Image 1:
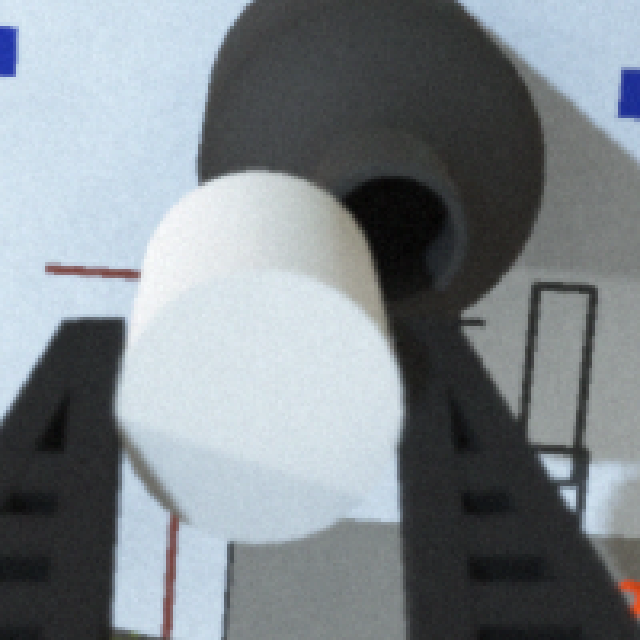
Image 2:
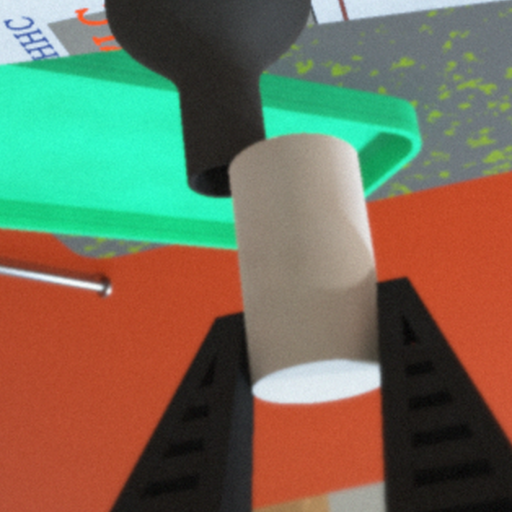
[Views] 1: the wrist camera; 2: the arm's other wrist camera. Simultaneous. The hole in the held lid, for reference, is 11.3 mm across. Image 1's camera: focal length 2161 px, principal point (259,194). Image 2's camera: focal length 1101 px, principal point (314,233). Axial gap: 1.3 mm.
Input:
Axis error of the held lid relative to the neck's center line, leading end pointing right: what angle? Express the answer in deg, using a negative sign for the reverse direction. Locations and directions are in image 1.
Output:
0
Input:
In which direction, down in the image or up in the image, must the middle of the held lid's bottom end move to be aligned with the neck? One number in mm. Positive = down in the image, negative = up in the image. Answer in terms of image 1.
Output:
-3
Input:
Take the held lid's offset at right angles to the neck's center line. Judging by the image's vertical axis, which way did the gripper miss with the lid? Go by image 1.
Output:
Down
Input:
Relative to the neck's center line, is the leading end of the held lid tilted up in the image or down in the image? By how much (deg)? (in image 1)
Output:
Up, 1°
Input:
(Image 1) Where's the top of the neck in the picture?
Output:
(391,238)
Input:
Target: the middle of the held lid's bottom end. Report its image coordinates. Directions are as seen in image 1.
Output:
(258,284)
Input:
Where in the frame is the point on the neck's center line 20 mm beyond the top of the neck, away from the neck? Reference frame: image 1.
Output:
(412,311)
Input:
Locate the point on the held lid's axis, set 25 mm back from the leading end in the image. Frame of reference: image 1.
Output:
(259,395)
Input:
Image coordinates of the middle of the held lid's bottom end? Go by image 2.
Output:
(293,164)
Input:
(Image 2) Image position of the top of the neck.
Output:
(229,180)
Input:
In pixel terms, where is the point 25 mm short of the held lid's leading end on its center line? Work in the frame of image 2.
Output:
(319,361)
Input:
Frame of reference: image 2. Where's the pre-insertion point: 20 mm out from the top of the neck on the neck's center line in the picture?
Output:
(246,331)
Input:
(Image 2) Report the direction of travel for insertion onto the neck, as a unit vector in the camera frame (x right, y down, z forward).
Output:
[-0.13, -0.91, 0.40]
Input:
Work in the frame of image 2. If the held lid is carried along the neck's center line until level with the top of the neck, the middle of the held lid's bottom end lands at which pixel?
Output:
(291,154)
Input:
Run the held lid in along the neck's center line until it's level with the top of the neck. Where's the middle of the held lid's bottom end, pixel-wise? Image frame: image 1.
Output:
(258,279)
